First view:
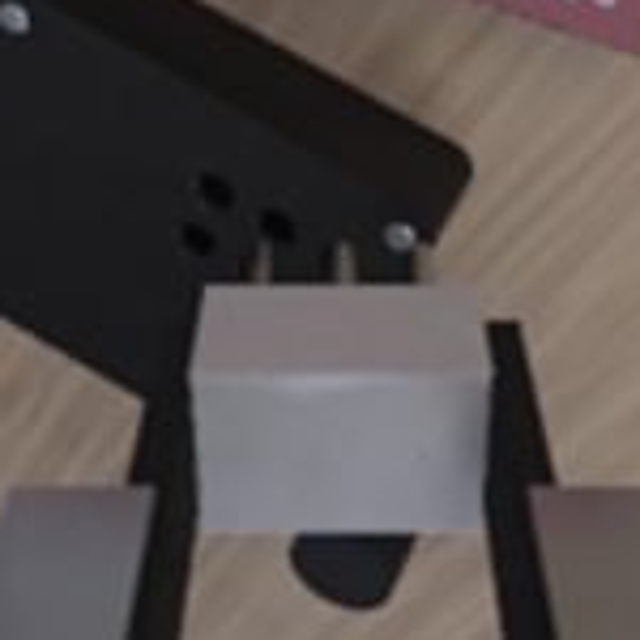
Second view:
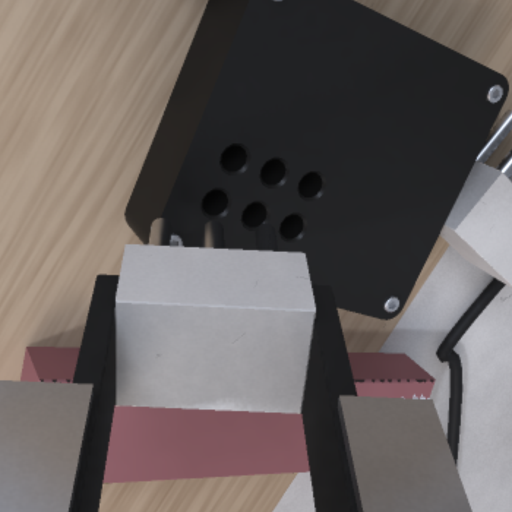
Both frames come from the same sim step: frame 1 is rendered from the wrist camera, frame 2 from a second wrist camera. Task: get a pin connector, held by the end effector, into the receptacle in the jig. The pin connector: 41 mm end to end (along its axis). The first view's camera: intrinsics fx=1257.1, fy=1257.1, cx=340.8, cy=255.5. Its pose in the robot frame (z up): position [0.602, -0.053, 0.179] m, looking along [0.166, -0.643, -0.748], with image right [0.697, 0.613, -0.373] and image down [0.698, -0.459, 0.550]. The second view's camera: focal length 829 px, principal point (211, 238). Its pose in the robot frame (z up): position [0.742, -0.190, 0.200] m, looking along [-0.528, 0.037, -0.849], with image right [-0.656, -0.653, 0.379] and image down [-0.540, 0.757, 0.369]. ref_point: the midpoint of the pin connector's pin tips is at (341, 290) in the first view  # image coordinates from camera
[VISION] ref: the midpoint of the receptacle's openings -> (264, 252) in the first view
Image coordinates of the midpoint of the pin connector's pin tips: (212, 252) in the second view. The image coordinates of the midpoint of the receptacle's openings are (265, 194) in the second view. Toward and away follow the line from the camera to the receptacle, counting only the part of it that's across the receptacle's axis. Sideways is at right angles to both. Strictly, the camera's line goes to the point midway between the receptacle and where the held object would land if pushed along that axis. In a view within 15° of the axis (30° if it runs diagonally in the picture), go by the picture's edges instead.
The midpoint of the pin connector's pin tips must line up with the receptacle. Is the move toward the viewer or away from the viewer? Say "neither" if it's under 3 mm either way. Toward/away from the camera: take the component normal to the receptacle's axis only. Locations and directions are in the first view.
Away

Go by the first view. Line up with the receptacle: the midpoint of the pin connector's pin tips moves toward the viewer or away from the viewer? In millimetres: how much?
16 mm away

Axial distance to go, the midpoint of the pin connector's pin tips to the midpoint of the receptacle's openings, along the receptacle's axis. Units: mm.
14 mm

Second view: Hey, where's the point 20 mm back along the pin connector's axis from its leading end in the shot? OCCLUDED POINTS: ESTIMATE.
(212, 299)

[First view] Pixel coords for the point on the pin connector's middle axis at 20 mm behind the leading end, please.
(341, 363)

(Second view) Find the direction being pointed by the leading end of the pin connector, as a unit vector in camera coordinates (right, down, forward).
[0.00, -0.49, 0.87]

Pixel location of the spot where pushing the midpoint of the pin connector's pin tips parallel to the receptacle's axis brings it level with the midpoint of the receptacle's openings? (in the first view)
(373, 241)

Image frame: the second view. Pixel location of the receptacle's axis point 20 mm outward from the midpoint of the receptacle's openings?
(302, 222)

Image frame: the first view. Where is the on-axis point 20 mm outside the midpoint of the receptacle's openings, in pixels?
(211, 321)

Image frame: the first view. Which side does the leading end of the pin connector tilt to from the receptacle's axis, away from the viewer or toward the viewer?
Away

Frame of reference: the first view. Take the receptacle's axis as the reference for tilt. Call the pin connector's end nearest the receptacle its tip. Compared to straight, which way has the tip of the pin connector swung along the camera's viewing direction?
Away from the camera

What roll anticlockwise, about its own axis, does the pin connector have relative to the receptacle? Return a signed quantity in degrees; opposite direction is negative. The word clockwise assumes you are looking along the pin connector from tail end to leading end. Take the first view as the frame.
22.3

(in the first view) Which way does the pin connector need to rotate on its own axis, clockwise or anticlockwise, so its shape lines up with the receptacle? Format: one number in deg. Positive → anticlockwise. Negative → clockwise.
-22.3

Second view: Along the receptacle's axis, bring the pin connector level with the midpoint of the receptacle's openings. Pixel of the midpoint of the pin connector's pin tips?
(190, 230)

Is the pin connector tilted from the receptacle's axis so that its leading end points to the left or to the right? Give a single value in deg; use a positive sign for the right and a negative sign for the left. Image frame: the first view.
-15.4

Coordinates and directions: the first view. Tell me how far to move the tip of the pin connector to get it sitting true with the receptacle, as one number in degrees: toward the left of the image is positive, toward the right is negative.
-15.4°
